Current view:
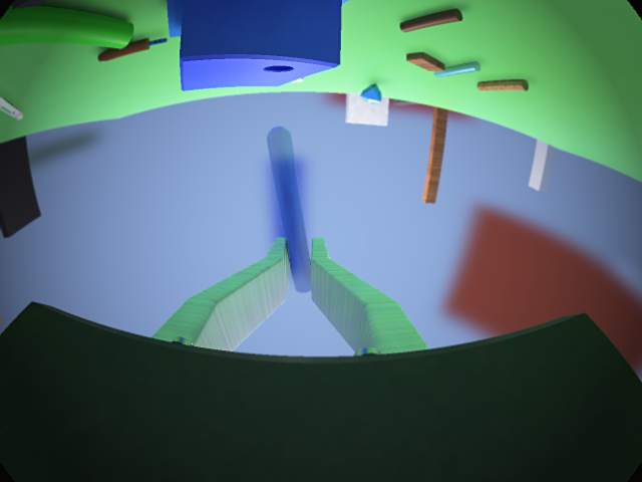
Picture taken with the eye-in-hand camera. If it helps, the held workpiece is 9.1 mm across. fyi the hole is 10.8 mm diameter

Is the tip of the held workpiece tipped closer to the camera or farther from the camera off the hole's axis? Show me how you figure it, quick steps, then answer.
Tip at (277, 126)
50 mm back along its center line: (297, 248)
If it were straight, that would be at (281, 247)
The difference has a component of 3.4 px closer to the camera
At about 1.14 px/mm, that's 3.4 / 1.14 = 3.0 mm
Its back end leans asin(3.0 / 50) = 3° that way, so its tip points farther from the camera
Answer: farther
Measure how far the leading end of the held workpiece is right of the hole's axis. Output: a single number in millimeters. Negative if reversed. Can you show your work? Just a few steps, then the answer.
Tip at (277, 126), hole at (278, 69)
Gap along the axis ≈ 22.9 mm
Pushed straight in, it lands at (278, 67)
Its miss has a component of 0.5 px left
Scale that way ≈ 2.74 px/mm
Offset = 0.5 / 2.74 = 0.2 mm
Answer: -0.2
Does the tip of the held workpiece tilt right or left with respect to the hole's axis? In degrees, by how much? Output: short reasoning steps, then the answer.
Tip at (277, 126)
50 mm back along its center line: (297, 248)
If it were straight, that would be at (281, 247)
The difference has a component of 15.8 px right
At about 2.33 px/mm, that's 15.8 / 2.33 = 6.8 mm
Its back end leans asin(6.8 / 50) = 8° that way, so its tip points left
Answer: 8 deg left
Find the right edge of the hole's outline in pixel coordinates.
(292, 69)
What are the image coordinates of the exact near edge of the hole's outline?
(278, 65)
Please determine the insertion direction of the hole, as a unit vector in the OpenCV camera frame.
[0.03, -0.88, -0.47]
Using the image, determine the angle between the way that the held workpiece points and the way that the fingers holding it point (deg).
90
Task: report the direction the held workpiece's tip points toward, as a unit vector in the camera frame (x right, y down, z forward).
[-0.12, -0.89, -0.43]
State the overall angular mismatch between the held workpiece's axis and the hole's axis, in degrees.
9
